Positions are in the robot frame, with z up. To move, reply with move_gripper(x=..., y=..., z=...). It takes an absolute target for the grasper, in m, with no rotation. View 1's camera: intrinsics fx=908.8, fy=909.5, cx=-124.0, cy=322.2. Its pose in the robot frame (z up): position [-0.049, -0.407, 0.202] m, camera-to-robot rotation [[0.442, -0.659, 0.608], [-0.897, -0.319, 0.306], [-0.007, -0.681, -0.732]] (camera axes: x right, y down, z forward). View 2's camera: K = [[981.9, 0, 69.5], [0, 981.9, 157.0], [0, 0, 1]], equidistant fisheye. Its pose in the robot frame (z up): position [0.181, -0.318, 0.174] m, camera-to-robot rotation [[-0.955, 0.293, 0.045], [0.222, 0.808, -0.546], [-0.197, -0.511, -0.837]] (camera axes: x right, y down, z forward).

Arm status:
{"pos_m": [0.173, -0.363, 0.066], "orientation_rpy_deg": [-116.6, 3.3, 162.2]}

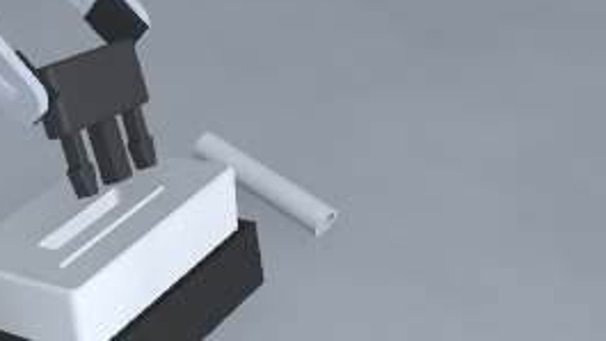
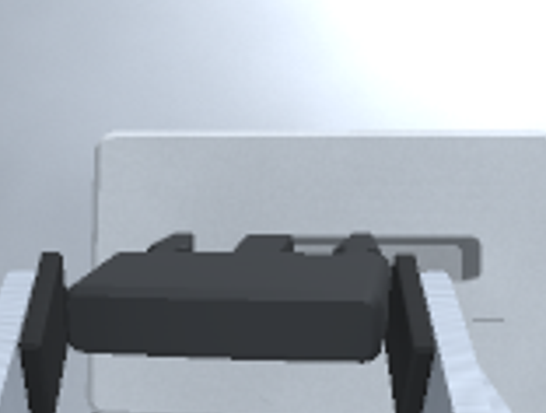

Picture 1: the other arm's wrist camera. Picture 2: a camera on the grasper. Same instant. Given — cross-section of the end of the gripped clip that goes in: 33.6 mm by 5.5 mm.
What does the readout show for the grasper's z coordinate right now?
0.066
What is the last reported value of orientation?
[-116.6, 3.3, 162.2]
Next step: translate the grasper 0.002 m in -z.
move_gripper(x=0.173, y=-0.363, z=0.064)
